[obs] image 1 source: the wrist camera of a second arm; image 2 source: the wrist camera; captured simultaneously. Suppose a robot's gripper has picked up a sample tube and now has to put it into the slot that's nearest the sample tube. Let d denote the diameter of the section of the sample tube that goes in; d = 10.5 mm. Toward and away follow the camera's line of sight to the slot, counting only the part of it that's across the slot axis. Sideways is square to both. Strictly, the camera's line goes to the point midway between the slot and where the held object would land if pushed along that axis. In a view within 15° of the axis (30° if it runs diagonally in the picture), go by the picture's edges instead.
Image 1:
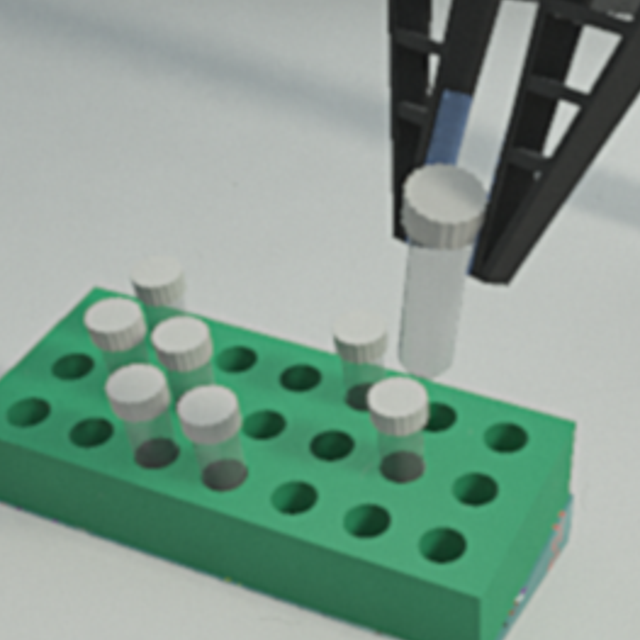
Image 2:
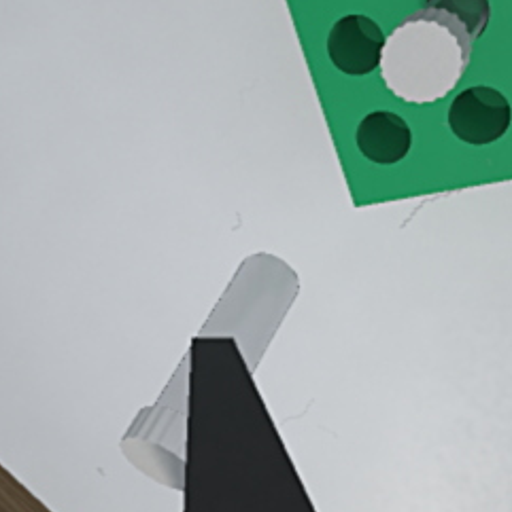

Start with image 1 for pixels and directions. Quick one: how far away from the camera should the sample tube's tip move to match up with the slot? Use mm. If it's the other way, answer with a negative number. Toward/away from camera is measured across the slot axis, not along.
0.2
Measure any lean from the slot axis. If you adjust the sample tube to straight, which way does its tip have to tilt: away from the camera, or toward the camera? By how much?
Toward the camera, 10.0 degrees
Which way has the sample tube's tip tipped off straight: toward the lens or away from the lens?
Away from the lens, by 10.0°.
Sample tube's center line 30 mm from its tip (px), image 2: (187, 418)
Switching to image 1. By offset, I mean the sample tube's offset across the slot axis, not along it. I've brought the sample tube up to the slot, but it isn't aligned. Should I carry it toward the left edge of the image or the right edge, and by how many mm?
The right edge, 2.1 mm
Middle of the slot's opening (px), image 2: (383, 138)
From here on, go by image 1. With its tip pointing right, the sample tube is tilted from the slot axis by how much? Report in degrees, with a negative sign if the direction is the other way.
-6.8
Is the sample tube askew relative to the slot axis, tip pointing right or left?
Left
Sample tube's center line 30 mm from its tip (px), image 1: (441, 235)
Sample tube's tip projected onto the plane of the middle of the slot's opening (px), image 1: (433, 546)
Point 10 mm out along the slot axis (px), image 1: (441, 514)
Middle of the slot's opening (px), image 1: (442, 545)
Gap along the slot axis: 52.9 mm
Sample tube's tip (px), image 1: (424, 358)
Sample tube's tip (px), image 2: (271, 274)
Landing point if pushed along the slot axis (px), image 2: (375, 130)
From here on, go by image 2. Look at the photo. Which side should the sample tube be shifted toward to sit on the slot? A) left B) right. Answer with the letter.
B
